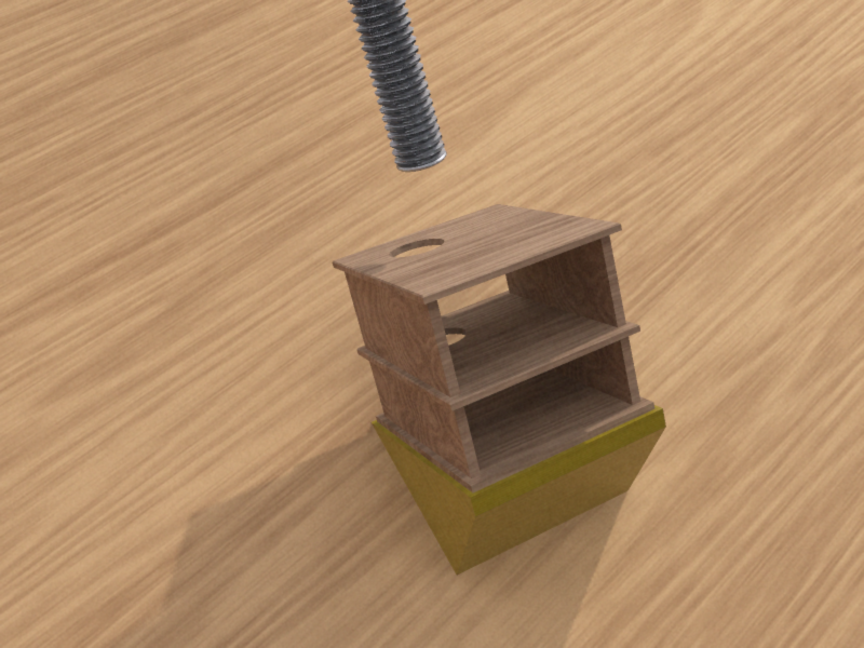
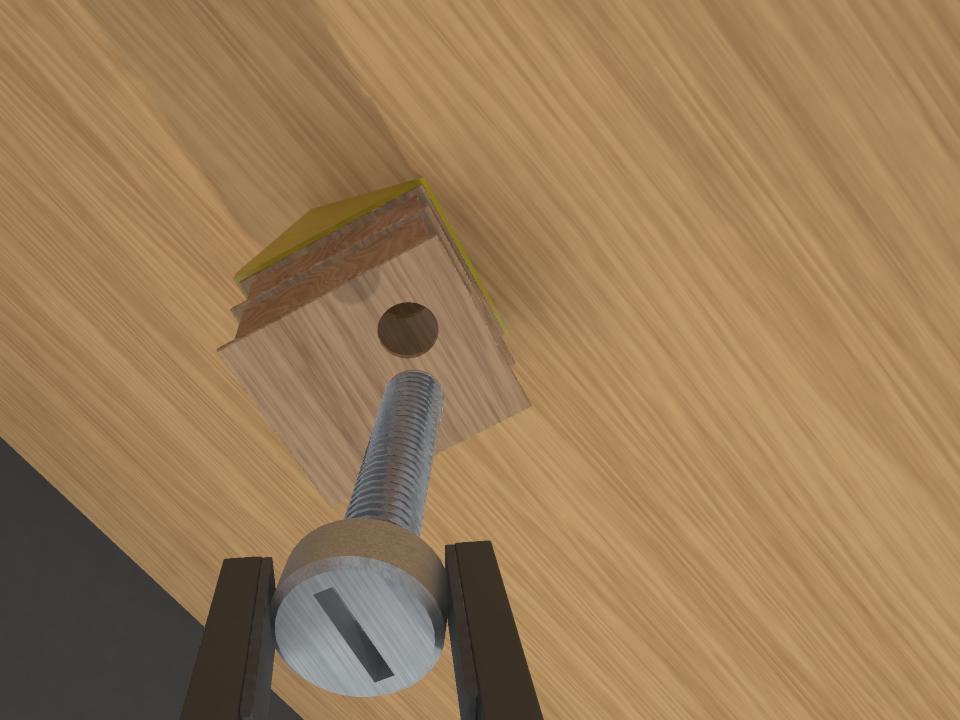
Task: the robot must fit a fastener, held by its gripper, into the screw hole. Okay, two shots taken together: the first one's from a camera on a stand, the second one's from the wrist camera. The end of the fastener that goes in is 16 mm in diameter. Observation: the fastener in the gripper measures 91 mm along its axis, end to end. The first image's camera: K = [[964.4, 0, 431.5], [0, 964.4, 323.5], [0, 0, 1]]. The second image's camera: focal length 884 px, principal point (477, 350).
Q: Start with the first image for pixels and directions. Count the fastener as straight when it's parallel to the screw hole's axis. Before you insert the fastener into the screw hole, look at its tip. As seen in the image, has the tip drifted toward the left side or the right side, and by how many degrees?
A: The right side, 2 degrees
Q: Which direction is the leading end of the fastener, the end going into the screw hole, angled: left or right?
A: right
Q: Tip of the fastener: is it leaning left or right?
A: Right.
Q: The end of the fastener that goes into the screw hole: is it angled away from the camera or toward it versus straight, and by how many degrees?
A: Away from the camera, 10°
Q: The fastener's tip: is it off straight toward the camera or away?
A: Away, by 10°.
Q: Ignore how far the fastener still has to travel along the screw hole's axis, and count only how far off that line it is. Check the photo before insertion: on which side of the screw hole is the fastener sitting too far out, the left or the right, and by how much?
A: The right, 7.8 mm
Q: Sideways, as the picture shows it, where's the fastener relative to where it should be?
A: Too far right
